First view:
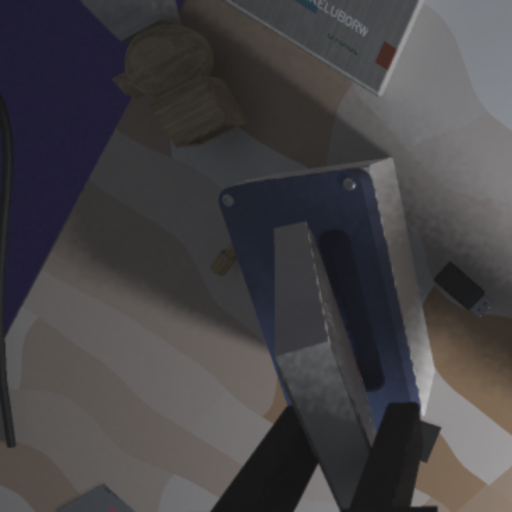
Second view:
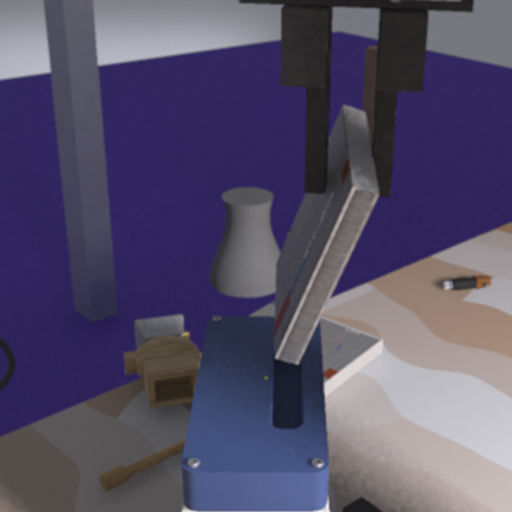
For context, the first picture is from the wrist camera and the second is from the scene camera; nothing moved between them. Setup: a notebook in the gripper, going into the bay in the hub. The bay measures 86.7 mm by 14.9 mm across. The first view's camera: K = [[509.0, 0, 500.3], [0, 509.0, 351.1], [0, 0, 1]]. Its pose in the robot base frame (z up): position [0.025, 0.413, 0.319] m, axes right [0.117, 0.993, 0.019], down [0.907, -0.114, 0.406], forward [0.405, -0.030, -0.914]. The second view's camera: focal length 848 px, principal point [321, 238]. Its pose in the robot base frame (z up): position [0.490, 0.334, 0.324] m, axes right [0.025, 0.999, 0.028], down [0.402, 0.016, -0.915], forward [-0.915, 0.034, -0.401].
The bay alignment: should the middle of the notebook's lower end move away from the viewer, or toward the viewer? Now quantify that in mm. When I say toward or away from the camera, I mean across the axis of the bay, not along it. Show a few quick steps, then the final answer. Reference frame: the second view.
The second view: leading end at [287, 308], bay at [287, 378]
The first view: leading end at [324, 319], bay at [352, 315]
Let g be the gap along the axis, d the offset away from the second view's camera, and s the offset to the right in the second view
s ≈ -0.6 mm
In the second view it looks 36.7 mm out along the axis: 0.84 g + 0.55 d = 36.7
In the first view it looks 8.4 mm out along the axis: 0.42 g - 0.64 d - 0.65 s = 8.4
Solving: g = 36.3 mm, d = 11.3 mm
So: toward, 11.3 mm

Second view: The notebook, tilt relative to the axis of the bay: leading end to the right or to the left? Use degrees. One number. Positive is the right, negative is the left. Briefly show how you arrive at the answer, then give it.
Leading end at [287, 308]
50 mm back along its center line: [320, 233]
If it were straight, that would be at [288, 221]
The difference has a component of 32.2 px to the right
At about 1.99 px/mm, that's 32.2 / 1.99 = 16.2 mm
Its back end leans asin(16.2 / 50) = 19° that way, so its leading end points to the left
So: -19

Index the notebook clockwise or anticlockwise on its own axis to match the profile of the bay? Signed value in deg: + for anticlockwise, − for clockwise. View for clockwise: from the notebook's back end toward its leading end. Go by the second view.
-2

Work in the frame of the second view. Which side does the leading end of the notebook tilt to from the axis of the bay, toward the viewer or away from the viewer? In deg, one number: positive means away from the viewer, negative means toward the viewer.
+9

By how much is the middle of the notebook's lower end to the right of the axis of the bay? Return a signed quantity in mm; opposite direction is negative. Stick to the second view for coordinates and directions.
-0.6

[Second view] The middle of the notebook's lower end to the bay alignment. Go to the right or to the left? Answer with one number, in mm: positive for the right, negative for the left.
+0.6

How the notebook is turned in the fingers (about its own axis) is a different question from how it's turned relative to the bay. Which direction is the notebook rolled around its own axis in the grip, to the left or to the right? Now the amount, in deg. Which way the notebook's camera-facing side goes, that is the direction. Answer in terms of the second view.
right, 6°

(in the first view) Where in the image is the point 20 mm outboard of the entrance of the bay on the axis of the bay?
[342, 329]

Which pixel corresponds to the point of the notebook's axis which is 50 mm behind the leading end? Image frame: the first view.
[335, 379]

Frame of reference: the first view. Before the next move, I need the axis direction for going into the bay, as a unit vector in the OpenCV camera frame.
[-0.02, -0.41, 0.91]

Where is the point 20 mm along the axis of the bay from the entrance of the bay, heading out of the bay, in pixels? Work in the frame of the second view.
[287, 346]

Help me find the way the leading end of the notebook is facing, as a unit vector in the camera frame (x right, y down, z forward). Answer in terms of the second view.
[-0.35, 0.79, 0.50]

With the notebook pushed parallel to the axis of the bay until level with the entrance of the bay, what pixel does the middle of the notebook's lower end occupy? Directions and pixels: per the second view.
[286, 367]

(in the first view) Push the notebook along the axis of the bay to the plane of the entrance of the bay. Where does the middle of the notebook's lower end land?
[346, 294]
